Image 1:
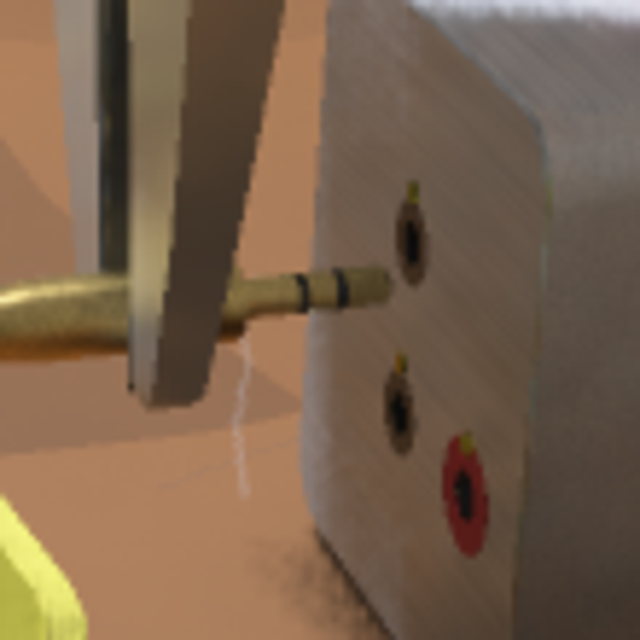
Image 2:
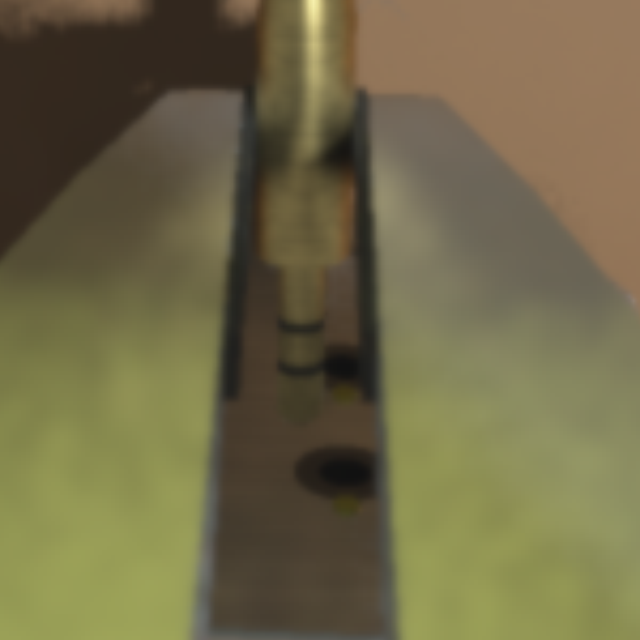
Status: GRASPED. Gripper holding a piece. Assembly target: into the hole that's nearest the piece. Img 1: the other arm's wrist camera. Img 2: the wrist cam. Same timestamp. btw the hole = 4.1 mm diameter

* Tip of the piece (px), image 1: (386, 284)
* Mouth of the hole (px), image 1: (411, 243)
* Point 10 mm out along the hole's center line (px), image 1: (303, 251)
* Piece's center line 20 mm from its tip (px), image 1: (166, 307)
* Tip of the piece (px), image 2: (299, 416)
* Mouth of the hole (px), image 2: (345, 473)
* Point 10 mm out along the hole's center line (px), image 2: (354, 355)
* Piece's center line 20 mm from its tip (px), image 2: (304, 171)
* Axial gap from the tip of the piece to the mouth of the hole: 3.5 mm
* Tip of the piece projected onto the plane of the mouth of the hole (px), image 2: (297, 456)
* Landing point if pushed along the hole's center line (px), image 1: (424, 281)
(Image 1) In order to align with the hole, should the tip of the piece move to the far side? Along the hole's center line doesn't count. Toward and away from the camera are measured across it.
Yes
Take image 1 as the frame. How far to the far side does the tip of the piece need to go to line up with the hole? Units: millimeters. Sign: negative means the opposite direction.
2.5
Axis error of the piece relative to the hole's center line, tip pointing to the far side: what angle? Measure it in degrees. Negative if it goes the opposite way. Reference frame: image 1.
2
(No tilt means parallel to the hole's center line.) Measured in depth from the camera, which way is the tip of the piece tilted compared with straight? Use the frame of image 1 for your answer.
Away from the camera
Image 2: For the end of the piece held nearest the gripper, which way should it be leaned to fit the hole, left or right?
right
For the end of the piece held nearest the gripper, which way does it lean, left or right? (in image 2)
left
